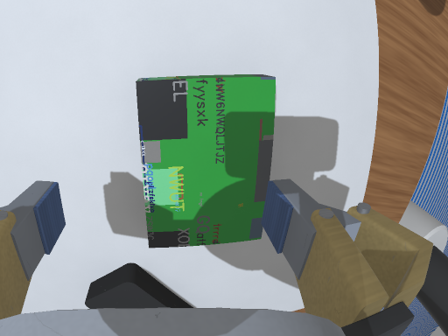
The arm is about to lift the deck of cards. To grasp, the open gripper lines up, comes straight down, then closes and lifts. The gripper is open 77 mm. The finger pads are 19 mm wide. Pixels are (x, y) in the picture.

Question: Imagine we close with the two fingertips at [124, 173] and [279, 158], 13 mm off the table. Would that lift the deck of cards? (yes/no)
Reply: yes
